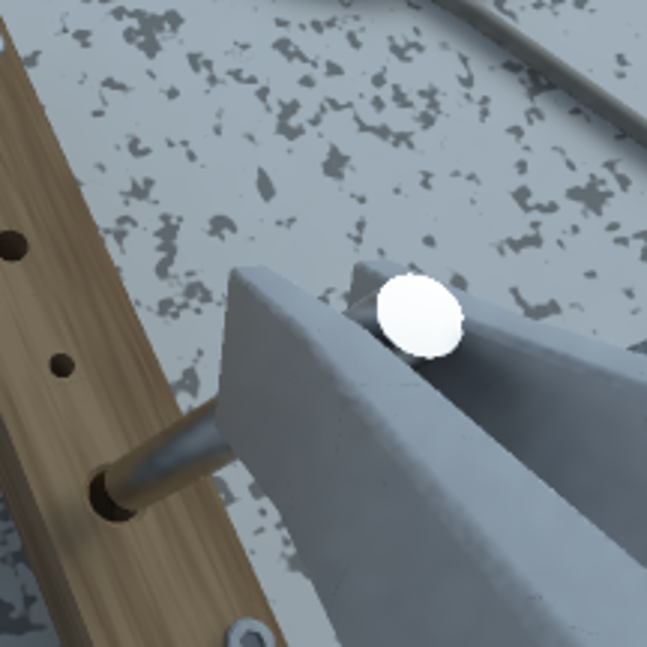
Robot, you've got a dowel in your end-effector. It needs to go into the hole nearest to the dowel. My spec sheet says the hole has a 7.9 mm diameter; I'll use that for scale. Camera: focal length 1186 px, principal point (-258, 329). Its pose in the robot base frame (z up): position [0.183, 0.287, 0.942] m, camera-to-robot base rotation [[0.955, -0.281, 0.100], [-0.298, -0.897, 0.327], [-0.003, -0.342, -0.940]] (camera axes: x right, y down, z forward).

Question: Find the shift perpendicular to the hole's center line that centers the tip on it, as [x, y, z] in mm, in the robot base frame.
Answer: [0.0, -0.1, 0.0]
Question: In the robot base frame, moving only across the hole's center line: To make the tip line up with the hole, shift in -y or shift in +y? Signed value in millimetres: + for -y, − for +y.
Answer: 0.1
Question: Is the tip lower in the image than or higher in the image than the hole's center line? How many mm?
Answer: 0.1 mm higher
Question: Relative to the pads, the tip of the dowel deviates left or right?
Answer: left
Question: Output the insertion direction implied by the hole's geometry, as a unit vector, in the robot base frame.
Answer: [0.00, 0.00, -1.00]
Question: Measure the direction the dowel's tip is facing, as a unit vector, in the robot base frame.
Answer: [-0.06, 0.02, -1.00]
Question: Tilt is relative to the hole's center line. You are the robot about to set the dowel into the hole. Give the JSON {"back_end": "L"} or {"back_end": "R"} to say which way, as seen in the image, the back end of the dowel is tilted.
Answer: {"back_end": "R"}
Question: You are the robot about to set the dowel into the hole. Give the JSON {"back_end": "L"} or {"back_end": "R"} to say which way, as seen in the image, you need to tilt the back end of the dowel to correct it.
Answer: {"back_end": "L"}
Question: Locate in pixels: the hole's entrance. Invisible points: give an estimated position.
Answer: (116, 494)
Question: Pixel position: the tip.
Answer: (131, 483)
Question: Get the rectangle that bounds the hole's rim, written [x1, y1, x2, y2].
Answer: [89, 468, 143, 521]
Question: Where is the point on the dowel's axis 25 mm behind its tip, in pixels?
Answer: (207, 439)
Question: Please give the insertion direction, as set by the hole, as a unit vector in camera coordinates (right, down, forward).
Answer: [0.00, 0.34, 0.94]
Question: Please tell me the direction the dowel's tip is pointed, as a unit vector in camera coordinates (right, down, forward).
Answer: [-0.06, 0.34, 0.94]
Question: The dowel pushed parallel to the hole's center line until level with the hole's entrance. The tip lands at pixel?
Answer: (116, 494)
